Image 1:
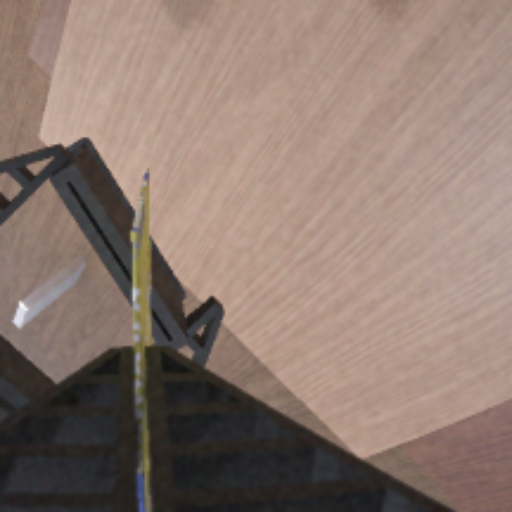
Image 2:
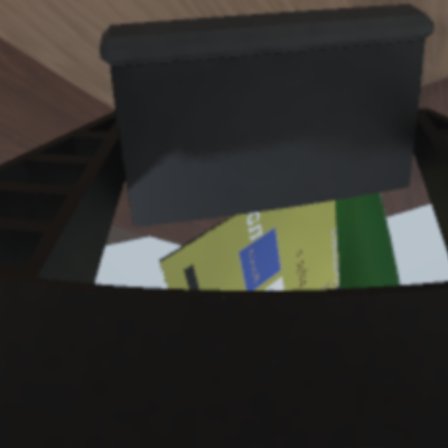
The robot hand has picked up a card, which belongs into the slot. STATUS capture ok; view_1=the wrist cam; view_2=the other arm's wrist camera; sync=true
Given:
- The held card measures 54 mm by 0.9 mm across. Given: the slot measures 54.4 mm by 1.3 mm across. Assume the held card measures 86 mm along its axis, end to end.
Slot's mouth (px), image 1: (121, 264)
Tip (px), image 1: (148, 268)
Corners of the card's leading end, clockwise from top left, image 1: (145, 173), (149, 173), (151, 358), (148, 358)
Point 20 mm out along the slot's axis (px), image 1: (119, 290)
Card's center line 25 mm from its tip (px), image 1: (146, 295)
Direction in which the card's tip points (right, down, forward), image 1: [-0.03, -0.19, 0.98]
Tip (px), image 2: (253, 202)
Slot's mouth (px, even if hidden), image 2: (274, 198)
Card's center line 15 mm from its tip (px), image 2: (260, 248)
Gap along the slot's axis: 5.2 mm
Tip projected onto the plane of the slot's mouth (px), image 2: (252, 183)
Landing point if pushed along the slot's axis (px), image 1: (148, 262)
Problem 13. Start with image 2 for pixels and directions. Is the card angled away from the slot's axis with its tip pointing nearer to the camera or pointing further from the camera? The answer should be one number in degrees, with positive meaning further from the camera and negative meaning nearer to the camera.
-2
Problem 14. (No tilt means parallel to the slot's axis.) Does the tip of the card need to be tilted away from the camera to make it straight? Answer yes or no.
yes
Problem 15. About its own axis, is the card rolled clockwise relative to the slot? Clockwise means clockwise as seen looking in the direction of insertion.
Yes
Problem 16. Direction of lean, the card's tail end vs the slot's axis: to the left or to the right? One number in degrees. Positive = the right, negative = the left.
5
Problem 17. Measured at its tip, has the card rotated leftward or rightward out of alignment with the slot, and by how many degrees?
Leftward, 5°
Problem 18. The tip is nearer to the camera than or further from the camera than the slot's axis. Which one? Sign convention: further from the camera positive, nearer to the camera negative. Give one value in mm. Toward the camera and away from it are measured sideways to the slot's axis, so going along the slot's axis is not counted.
5.8
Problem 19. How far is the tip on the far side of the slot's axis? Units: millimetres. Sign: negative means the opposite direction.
5.8
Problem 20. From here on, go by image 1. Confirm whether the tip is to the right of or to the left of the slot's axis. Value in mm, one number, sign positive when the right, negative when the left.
7.4
